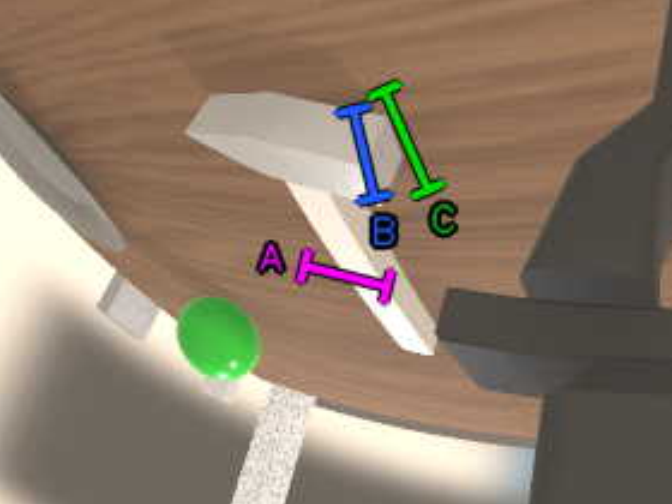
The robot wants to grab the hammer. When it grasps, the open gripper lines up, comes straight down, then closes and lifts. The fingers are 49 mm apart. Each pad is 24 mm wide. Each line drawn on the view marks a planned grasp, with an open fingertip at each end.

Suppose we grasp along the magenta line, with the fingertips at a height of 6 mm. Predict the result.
A finger hits the hammer on the way in.
